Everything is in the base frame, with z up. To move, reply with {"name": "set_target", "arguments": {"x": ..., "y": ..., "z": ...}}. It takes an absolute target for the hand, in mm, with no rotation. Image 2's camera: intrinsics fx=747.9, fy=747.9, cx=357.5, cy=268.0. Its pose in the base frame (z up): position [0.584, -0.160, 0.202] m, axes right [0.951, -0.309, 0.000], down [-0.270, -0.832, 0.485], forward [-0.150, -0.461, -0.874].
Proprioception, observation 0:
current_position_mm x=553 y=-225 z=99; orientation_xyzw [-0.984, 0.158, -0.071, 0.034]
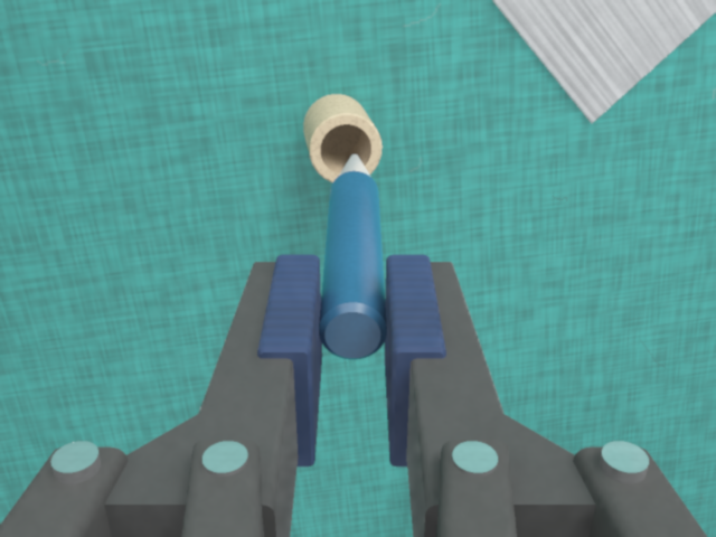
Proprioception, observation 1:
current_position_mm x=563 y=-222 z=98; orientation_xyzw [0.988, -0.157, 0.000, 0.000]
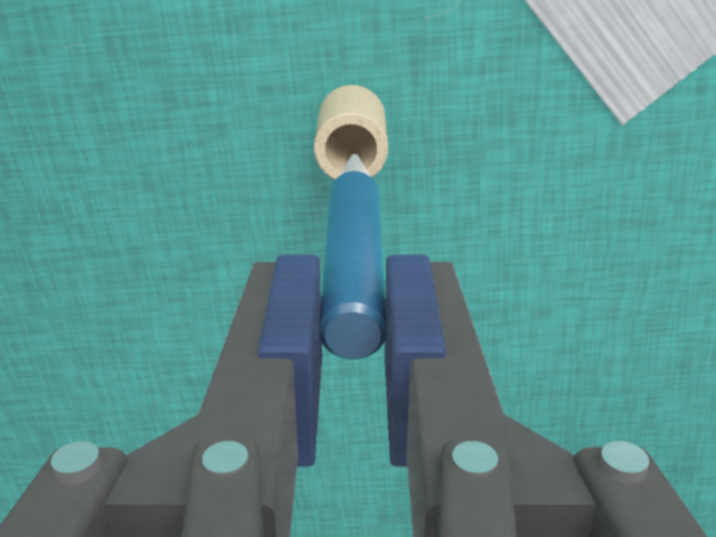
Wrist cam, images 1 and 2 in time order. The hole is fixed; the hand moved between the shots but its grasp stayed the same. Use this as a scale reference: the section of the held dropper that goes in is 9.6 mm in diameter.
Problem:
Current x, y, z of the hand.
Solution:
x=563 y=-222 z=98
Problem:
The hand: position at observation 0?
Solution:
x=553 y=-225 z=99
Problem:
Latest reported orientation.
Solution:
[0.988, -0.157, 0.000, 0.000]
